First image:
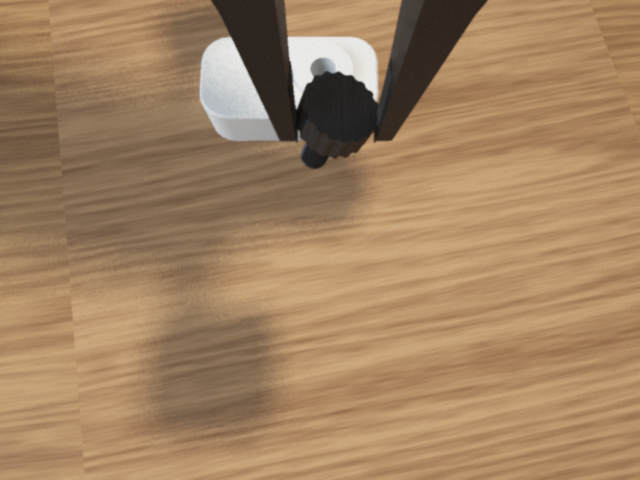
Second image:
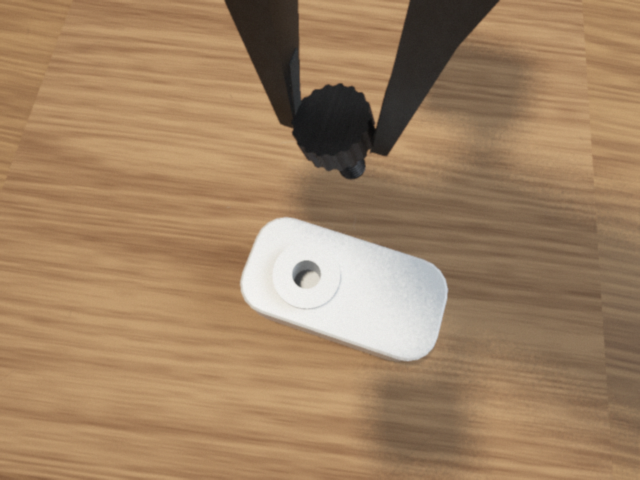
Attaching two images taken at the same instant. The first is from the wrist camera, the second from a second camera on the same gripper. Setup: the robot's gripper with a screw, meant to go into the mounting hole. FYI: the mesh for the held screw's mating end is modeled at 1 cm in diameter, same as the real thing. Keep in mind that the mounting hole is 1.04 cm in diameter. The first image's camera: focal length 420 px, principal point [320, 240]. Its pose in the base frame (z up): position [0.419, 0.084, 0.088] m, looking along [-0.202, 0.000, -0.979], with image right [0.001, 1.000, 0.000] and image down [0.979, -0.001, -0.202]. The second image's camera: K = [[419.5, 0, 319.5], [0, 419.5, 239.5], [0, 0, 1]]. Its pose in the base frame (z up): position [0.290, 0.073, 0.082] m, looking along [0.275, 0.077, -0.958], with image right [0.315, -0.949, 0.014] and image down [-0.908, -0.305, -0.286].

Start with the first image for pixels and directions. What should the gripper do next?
Tilt the screw's back end 16 degrees left and 5 degrees closer to the camera, pivoting on its bottom. Move the screw 0.40 cm right and 4.08 cm farther from the camera. Then guide it straight in.
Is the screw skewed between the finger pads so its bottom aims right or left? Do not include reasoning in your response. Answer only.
Left
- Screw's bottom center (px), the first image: [313, 157]
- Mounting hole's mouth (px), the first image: [323, 68]
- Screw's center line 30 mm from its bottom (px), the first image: [339, 110]
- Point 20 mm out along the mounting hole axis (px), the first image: [323, 34]
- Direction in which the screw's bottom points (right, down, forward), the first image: [-0.27, 0.28, 0.92]
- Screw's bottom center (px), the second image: [352, 167]
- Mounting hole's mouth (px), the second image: [306, 274]
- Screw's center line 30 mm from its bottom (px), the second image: [332, 123]
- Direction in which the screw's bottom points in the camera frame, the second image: [0.27, 0.28, 0.92]
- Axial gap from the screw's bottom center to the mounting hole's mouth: 0.76 cm
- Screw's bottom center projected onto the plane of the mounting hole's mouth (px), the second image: [350, 176]
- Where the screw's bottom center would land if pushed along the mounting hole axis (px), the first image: [313, 165]
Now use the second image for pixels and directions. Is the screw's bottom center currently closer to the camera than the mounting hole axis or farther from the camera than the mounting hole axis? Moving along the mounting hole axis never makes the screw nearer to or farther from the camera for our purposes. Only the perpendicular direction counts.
Farther
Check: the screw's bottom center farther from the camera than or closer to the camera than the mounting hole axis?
Farther
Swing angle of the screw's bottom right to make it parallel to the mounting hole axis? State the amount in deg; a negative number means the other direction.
-17
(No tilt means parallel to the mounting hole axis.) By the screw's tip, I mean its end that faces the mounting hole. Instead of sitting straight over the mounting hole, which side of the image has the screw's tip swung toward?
Right
